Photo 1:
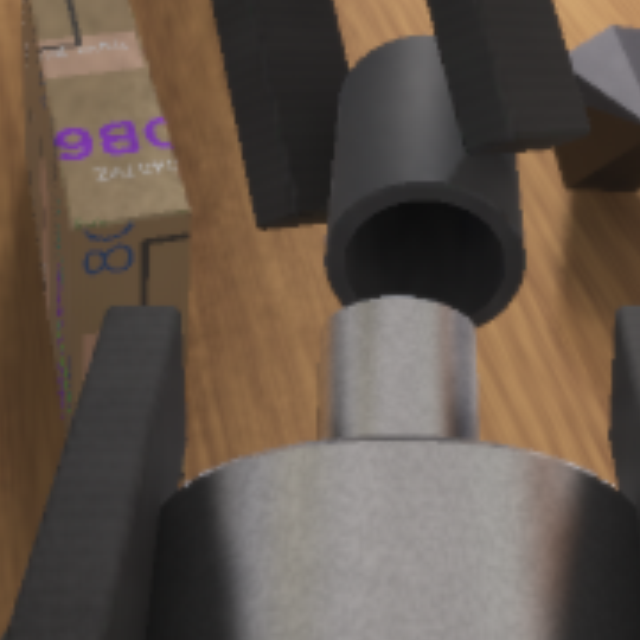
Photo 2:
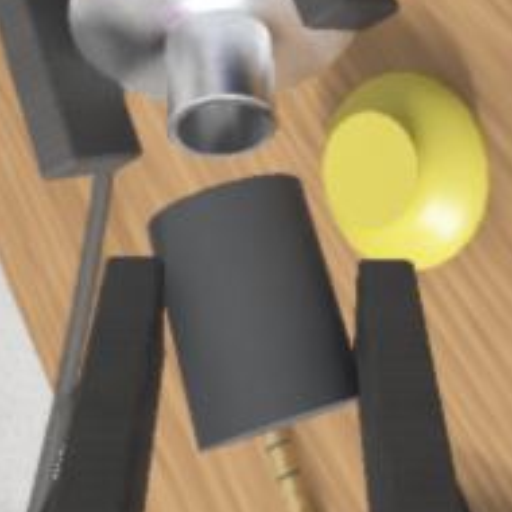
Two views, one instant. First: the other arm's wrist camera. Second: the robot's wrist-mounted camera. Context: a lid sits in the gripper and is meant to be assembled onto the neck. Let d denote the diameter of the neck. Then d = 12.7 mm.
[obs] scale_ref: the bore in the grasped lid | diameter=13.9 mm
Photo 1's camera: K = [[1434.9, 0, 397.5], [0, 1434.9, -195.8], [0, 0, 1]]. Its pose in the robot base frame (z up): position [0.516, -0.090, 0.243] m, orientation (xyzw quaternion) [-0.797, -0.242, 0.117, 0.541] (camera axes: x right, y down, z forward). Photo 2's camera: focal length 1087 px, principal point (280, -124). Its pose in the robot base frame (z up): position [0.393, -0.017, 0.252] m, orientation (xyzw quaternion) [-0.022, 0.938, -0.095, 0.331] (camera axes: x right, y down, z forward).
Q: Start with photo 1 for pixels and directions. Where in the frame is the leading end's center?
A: (424, 264)

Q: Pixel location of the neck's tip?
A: (398, 332)

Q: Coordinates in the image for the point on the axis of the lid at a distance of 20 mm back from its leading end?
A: (425, 124)

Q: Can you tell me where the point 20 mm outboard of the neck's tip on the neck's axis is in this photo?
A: (398, 121)

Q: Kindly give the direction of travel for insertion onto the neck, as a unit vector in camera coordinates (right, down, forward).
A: [0.00, 0.70, -0.71]

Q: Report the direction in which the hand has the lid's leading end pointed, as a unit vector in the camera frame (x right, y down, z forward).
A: [-0.02, 0.40, -0.92]

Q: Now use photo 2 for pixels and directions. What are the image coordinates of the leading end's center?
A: (224, 202)

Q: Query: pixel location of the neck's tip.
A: (222, 129)

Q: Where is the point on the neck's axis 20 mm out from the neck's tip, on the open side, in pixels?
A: (231, 302)

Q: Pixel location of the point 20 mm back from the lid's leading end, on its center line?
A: (276, 396)

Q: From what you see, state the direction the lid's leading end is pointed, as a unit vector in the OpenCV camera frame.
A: [-0.29, -0.84, 0.47]

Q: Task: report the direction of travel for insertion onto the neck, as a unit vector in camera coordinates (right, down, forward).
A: [-0.08, -0.69, 0.72]

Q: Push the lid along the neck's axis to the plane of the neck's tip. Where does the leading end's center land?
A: (221, 146)

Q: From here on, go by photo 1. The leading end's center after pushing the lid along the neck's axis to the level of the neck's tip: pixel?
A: (426, 344)

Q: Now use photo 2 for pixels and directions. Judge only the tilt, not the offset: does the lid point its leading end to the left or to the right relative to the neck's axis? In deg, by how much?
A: left, 12 deg

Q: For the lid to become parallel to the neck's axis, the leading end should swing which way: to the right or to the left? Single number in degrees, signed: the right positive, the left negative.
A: 12

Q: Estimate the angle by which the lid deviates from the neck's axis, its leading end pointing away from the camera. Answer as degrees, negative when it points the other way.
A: -17

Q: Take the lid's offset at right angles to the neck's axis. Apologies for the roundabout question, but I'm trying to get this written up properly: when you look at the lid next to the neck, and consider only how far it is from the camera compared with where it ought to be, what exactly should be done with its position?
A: Move it closer to the camera
